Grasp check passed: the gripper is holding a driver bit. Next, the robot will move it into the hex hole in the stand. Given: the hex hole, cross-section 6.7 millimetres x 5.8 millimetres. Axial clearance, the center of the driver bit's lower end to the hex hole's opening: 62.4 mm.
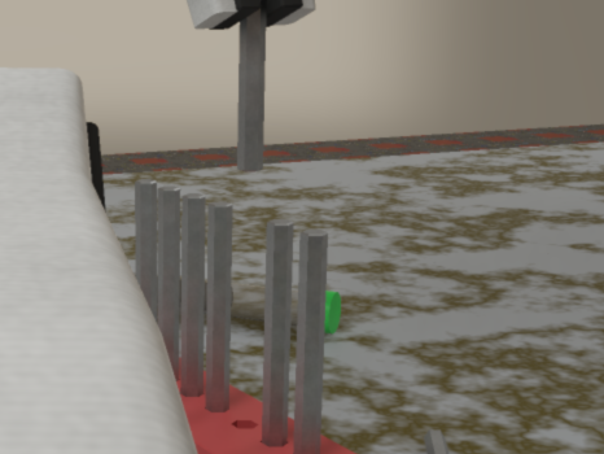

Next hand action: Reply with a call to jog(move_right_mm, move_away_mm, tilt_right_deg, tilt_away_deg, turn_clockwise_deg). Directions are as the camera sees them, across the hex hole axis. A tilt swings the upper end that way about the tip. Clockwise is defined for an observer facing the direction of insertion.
jog(0.0, 0.0, 0, 0, 0)
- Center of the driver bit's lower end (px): (250, 170)
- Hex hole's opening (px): (244, 424)
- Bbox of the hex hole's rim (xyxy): [231, 419, 257, 428]
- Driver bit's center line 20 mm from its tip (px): (251, 82)
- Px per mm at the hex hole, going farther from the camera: 1.5
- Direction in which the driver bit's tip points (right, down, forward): [0.02, 0.97, 0.22]
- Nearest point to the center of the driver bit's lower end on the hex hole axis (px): (250, 170)
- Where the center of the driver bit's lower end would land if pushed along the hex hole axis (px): (244, 424)
